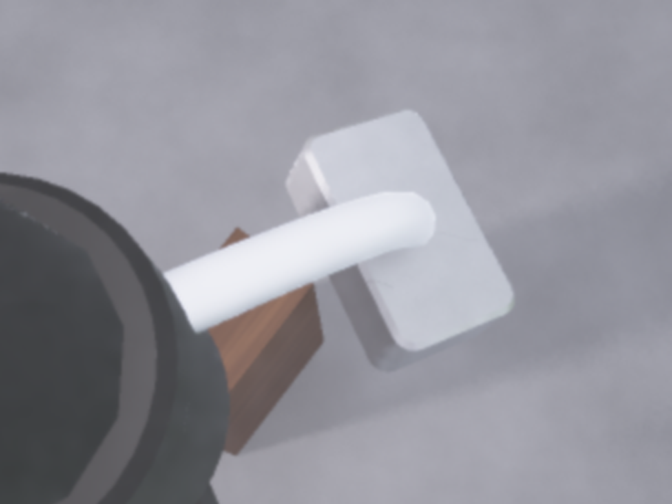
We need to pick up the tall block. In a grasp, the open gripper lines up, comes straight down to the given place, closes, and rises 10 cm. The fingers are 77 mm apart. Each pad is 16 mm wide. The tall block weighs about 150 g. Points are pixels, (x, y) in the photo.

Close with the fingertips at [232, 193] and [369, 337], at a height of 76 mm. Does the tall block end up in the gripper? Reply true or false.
false
